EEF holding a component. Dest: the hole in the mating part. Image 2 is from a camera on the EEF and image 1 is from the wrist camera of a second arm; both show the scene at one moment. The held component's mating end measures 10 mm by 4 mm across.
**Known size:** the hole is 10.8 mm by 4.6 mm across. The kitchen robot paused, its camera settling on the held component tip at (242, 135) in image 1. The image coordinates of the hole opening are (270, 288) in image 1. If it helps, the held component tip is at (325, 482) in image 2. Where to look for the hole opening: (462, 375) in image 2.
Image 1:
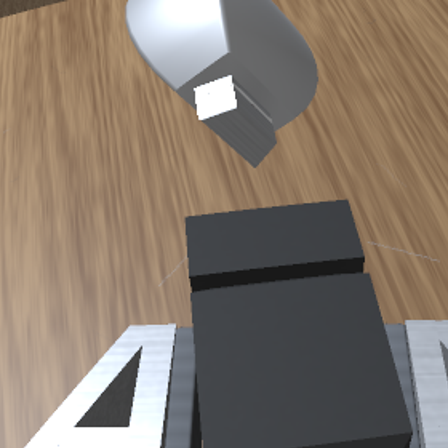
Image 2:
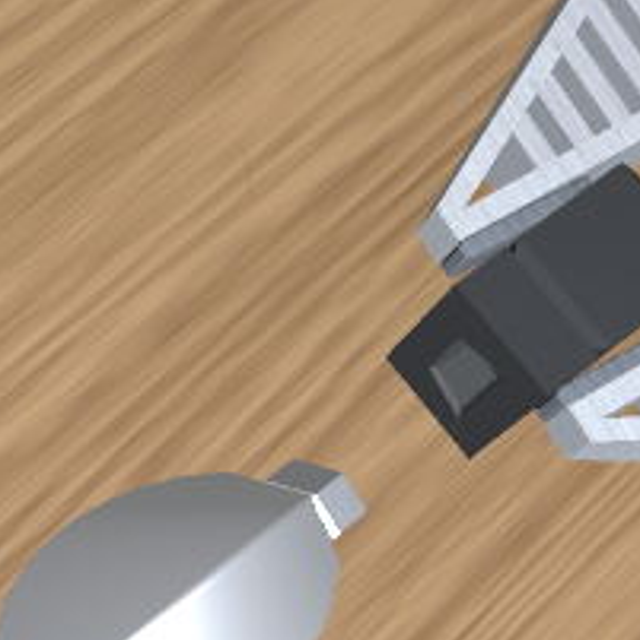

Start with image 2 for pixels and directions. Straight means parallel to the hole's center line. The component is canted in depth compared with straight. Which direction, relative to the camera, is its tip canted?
Away from the camera
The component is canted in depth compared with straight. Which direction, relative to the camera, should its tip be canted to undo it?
Toward the camera
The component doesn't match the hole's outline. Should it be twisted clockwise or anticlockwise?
anticlockwise
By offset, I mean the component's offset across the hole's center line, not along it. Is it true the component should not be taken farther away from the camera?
No
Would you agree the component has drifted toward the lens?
Yes
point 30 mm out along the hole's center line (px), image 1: (239, 105)
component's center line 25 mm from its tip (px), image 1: (220, 19)
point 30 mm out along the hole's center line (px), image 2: (229, 550)
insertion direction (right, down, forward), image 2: [0.78, -0.55, 0.30]
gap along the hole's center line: 19.6 mm
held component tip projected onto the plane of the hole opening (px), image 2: (476, 368)
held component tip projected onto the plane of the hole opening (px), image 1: (264, 266)
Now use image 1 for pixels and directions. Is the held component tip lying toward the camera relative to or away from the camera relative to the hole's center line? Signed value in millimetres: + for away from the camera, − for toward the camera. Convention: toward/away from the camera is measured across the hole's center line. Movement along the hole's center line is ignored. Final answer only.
-3.1
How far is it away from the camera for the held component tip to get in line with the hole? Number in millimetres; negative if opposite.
+3.1
